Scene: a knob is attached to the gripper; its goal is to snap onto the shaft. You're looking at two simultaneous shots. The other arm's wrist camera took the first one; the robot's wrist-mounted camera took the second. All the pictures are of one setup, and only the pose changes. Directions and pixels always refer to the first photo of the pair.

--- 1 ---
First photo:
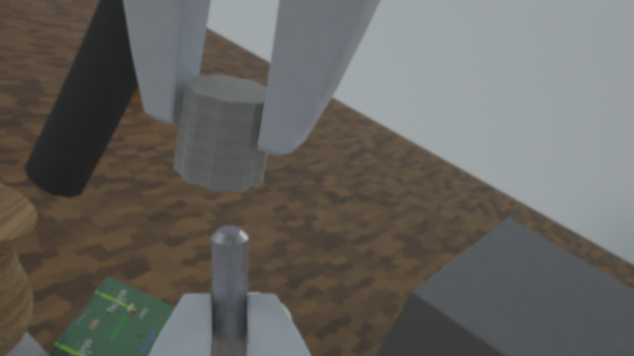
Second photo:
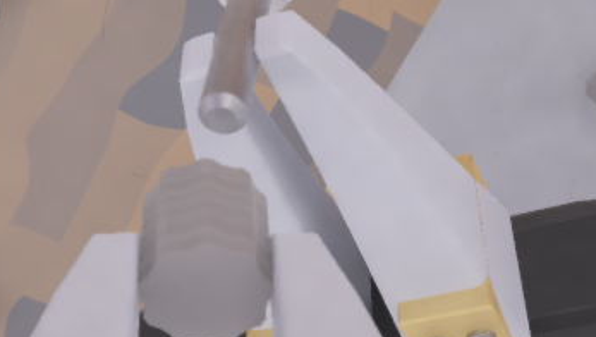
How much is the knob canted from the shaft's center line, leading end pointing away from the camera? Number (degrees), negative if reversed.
3.3

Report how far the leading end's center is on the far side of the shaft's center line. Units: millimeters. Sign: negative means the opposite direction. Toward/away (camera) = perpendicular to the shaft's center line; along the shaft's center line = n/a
-4.1
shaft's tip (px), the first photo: [229, 230]
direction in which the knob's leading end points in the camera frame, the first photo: [-0.14, 0.93, 0.35]

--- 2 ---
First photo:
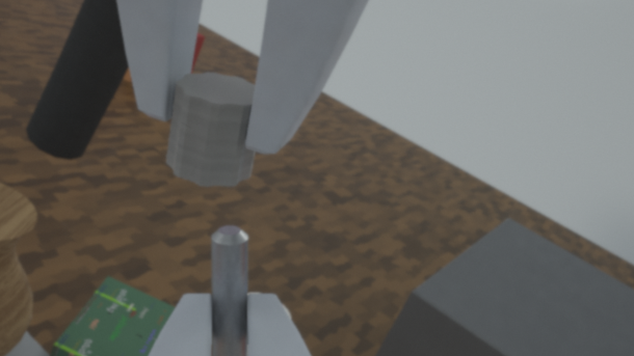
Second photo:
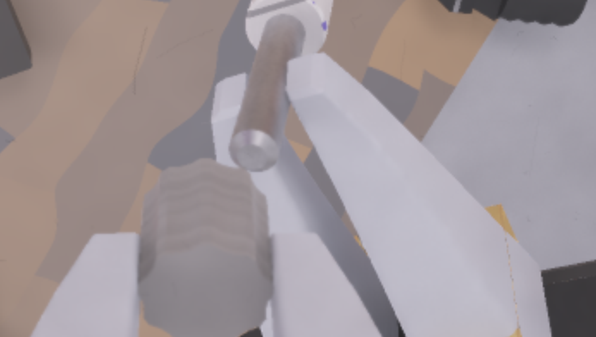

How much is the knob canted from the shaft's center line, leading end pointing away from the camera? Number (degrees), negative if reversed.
7.3

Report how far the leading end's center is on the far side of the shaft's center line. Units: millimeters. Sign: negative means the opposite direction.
2.0
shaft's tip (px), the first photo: [229, 230]
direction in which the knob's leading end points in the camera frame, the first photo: [-0.15, 0.90, 0.41]

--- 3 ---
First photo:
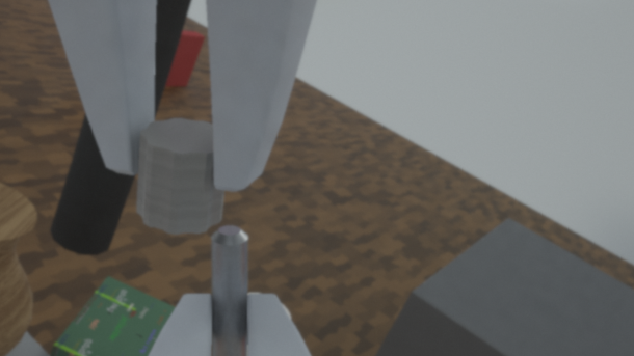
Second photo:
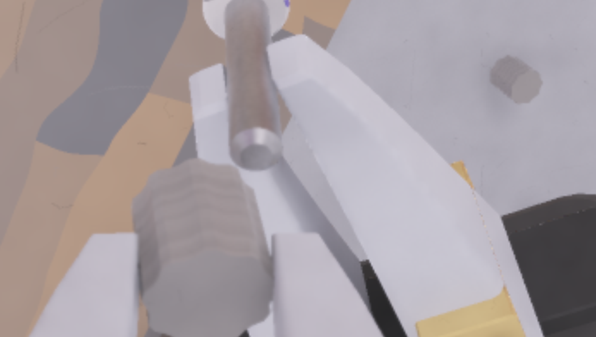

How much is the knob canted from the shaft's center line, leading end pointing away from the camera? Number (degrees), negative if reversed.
6.2

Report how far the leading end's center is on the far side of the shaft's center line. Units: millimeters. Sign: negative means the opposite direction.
-0.5
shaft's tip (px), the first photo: [229, 230]
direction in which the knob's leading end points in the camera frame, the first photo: [-0.10, 0.91, 0.39]

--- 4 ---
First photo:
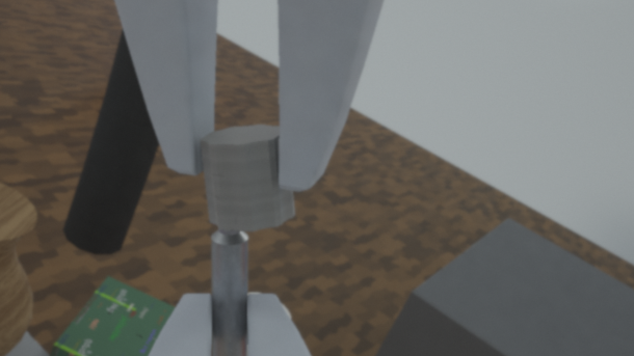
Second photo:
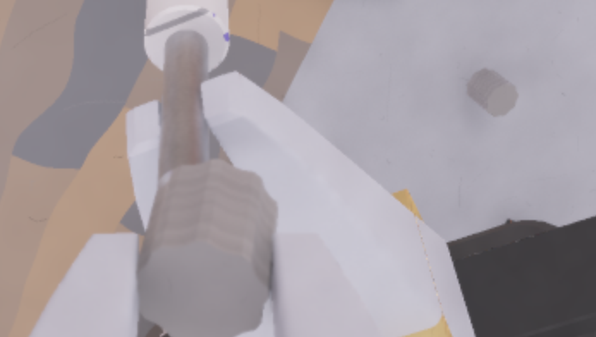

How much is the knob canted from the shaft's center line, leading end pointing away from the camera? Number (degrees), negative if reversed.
-4.6

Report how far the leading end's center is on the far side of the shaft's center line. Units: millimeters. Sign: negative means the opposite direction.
-1.1
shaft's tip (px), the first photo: [229, 230]
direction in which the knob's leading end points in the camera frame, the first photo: [0.10, 0.97, 0.22]
